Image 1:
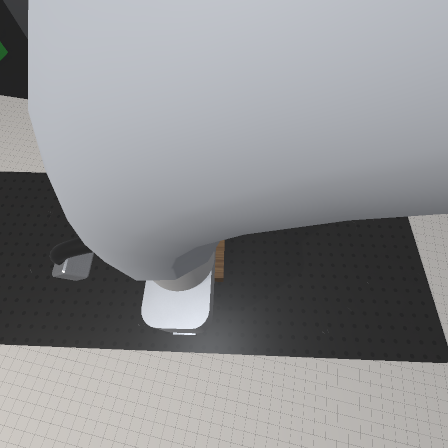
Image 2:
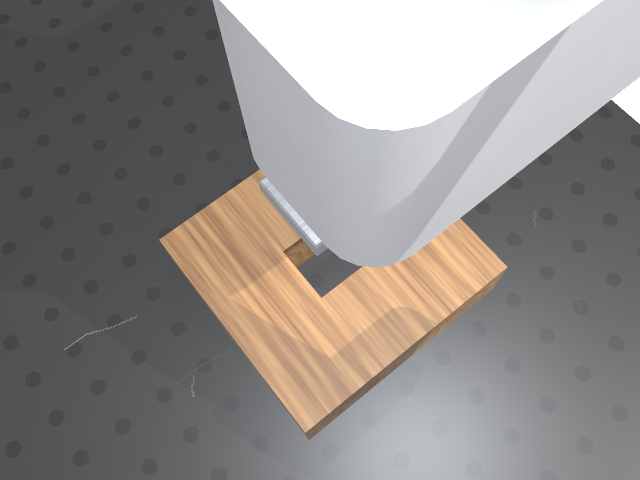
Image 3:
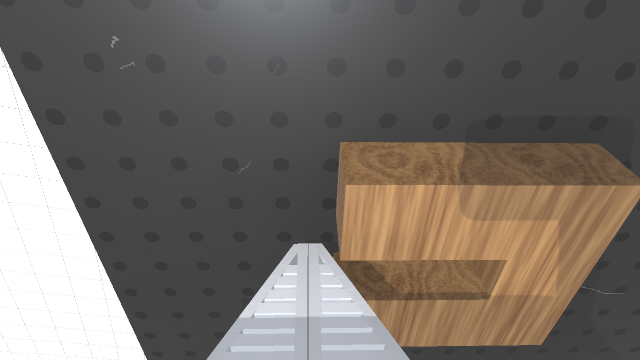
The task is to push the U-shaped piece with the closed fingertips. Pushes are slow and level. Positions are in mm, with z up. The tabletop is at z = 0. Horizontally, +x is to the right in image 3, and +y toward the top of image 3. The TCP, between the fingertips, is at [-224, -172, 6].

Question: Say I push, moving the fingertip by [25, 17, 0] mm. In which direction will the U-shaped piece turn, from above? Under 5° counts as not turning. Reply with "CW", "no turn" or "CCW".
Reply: CW

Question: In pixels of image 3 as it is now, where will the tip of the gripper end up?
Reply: [387, 209]

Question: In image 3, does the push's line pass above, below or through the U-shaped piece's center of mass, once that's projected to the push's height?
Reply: Above it
